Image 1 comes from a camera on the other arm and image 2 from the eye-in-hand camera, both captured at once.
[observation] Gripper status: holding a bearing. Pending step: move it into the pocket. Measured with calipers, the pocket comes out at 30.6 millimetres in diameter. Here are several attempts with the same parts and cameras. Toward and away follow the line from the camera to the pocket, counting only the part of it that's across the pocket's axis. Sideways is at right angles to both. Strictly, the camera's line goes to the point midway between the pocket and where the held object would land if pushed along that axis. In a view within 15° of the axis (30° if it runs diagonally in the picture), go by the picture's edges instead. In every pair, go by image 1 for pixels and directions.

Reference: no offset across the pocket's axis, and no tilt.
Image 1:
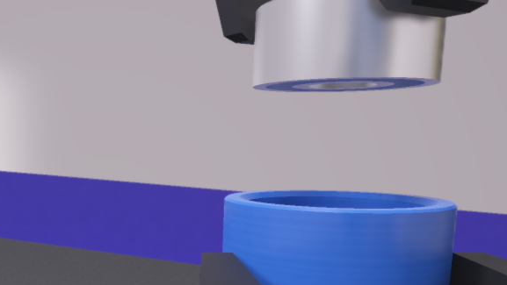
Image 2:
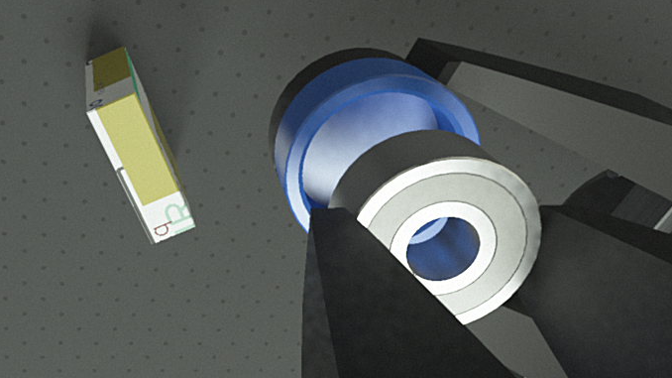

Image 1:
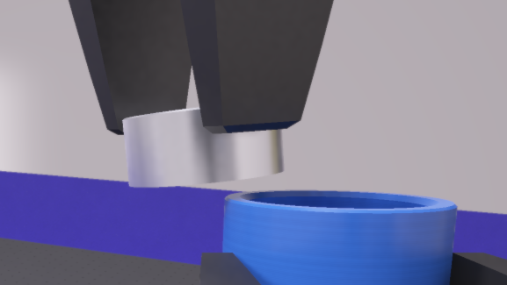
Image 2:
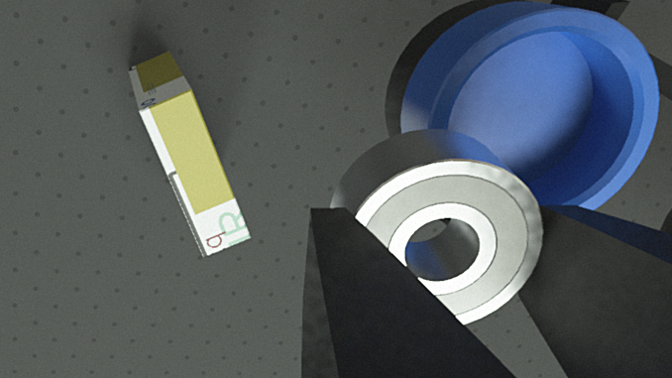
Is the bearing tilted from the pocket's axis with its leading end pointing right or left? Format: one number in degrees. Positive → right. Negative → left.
6

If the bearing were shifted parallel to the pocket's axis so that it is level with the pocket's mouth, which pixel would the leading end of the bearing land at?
x=204, y=192

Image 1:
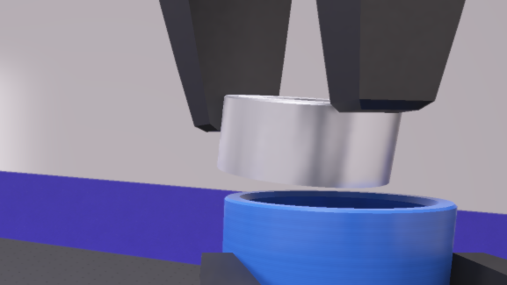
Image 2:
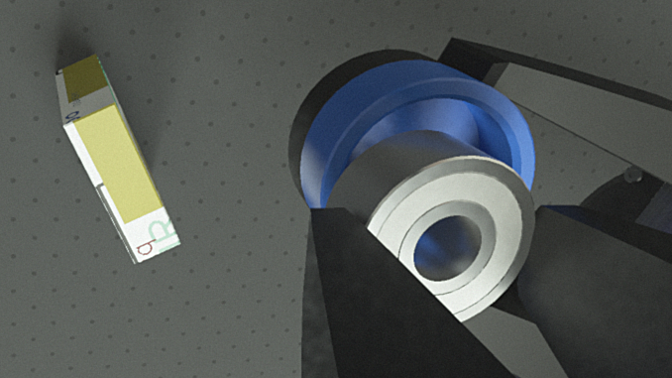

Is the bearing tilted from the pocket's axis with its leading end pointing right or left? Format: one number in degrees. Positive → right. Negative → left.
-5

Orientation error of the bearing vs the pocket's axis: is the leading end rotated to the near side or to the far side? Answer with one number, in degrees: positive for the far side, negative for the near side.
5

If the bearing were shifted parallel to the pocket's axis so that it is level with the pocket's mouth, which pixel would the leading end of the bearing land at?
x=298, y=196
